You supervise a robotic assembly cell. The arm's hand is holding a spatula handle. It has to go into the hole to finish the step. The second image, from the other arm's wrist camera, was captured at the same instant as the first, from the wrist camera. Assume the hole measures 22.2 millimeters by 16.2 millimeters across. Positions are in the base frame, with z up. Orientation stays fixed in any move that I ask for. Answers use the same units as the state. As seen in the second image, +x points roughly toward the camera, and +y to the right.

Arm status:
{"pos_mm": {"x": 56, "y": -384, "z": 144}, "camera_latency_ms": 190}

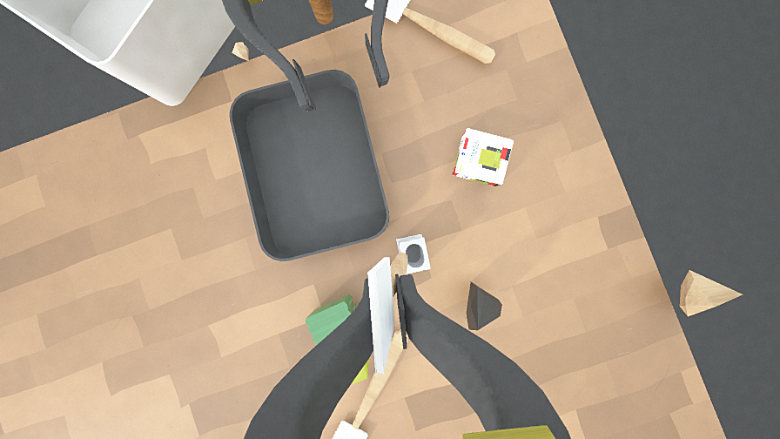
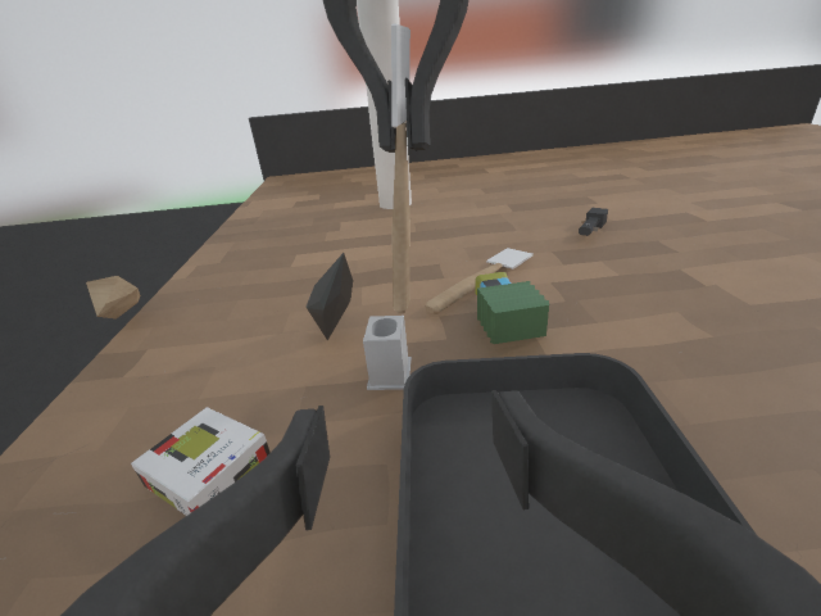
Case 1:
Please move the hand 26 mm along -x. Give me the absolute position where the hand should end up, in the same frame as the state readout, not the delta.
{"x": 30, "y": -384, "z": 144}
